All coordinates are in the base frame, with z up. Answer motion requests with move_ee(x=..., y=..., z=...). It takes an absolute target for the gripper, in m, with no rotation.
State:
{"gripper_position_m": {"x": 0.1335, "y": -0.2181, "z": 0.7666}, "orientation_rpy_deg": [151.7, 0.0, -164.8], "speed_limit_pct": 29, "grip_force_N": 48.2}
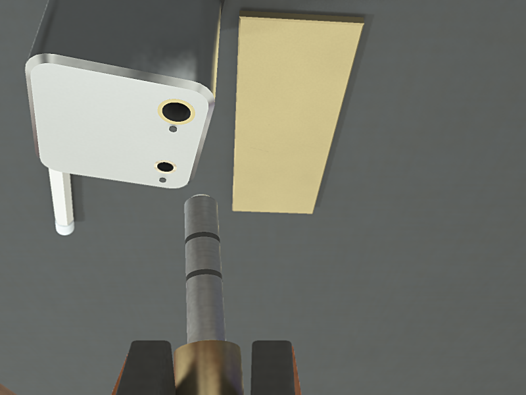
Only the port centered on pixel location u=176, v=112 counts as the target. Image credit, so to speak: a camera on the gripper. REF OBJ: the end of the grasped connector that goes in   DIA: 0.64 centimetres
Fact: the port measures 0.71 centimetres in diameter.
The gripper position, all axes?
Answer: {"x": 0.1335, "y": -0.2181, "z": 0.7666}
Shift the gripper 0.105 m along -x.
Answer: move_ee(x=0.0285, y=-0.2181, z=0.7666)
